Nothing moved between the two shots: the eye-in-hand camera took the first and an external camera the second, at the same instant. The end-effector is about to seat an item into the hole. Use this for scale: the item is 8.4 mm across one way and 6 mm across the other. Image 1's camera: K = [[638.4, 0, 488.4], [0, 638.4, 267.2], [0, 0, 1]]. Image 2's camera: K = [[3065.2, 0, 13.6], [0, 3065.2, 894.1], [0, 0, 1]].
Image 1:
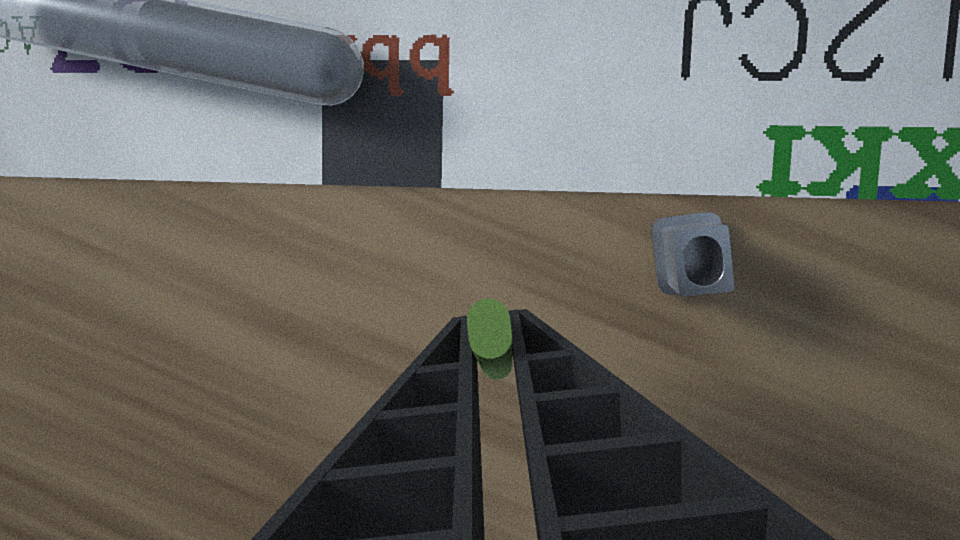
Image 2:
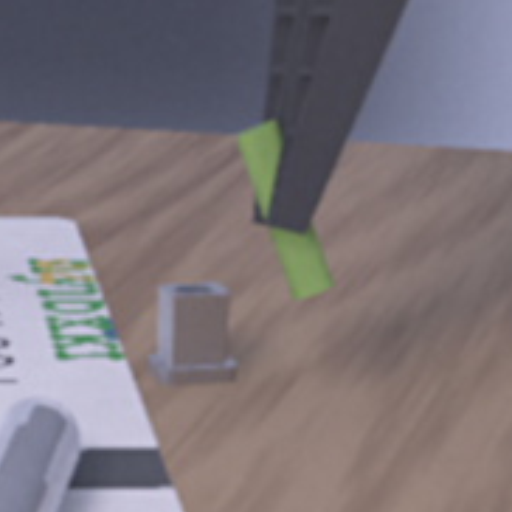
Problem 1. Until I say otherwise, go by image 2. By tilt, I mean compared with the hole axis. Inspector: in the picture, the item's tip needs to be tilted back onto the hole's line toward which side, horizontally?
Left
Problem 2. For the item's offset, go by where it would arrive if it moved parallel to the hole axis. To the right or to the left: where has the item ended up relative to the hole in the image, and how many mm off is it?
To the right, 23.9 mm
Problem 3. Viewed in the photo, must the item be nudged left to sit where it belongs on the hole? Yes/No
Yes
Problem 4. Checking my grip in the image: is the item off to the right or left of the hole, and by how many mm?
Right, 23.9 mm
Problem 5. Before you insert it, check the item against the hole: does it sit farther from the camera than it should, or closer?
Closer
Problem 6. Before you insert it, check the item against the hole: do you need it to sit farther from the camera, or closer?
Farther
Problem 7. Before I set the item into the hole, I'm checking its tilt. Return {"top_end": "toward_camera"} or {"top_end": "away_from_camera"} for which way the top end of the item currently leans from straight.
{"top_end": "away_from_camera"}
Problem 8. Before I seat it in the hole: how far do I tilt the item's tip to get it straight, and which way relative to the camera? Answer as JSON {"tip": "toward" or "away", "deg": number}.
{"tip": "away", "deg": 2}
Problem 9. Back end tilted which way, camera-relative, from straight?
Away from the camera.
